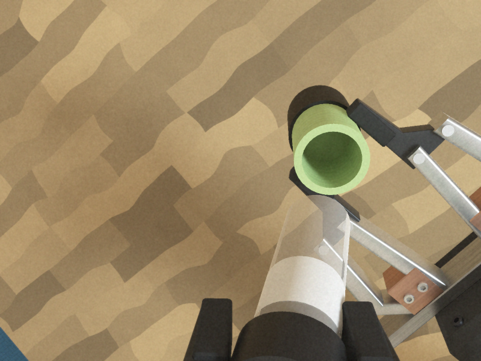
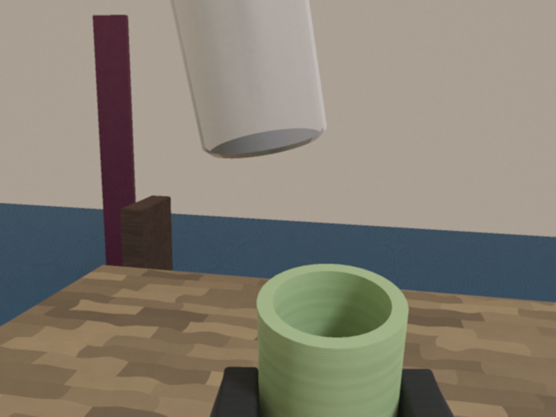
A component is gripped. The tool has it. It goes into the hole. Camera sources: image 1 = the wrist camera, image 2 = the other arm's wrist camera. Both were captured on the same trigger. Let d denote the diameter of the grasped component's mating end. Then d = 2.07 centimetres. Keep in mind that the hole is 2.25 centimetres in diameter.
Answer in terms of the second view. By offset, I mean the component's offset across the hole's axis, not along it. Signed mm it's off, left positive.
12 mm

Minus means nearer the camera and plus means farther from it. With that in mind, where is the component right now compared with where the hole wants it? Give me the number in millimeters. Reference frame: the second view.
-1 mm

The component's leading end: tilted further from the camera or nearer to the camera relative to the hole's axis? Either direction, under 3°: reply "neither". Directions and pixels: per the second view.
nearer

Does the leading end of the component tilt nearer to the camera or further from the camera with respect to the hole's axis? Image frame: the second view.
nearer

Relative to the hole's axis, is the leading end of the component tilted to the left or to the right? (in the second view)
right

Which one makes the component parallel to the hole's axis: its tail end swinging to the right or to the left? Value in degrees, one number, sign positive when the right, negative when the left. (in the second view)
10
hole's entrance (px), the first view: [331, 160]
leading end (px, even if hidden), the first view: [317, 221]
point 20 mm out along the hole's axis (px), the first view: [337, 180]
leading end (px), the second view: [265, 142]
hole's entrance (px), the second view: [331, 301]
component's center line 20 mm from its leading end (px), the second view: [242, 15]
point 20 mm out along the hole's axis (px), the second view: [335, 203]
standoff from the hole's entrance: 31 mm
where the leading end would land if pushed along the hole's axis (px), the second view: [267, 303]
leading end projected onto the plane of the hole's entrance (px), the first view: [311, 184]
